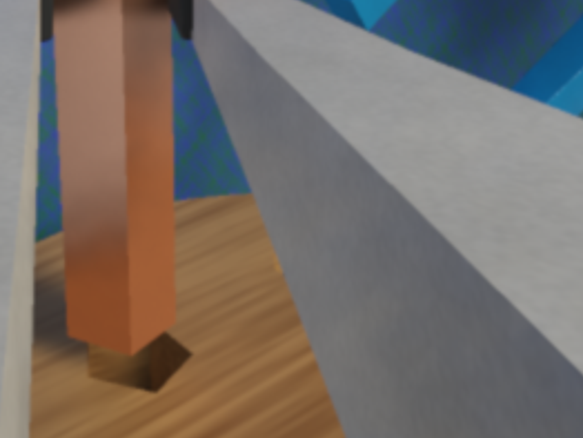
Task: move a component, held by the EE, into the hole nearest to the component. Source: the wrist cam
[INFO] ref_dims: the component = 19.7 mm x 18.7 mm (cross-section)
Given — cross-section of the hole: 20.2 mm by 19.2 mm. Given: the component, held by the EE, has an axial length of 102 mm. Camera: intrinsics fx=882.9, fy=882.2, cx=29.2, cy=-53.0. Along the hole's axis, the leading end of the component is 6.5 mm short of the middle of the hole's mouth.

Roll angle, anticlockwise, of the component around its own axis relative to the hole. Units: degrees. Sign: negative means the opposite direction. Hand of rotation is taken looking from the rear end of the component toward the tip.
-7

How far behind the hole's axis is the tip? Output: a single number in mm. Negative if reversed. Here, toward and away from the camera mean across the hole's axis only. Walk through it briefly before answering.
Tip at [118, 318], hole at [134, 353]
Gap along the axis ≈ 6.5 mm
Pushed straight in, it lands at [119, 349]
Its miss has a component of 4.2 px away from the viewer
Scale that way ≈ 3.66 px/mm
Offset = 4.2 / 3.66 = 1.1 mm
Answer: 1.1

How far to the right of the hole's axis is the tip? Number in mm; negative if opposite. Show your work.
Tip at [118, 318], hole at [134, 353]
Gap along the axis ≈ 6.5 mm
Pushed straight in, it lands at [119, 349]
Its miss has a component of 15.3 px to the left
Scale that way ≈ 5.48 px/mm
Offset = 15.3 / 5.48 = 2.8 mm
Answer: -2.8
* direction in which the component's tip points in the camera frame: [0.05, 0.97, 0.22]
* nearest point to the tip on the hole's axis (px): [133, 322]
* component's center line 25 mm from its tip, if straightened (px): [114, 193]
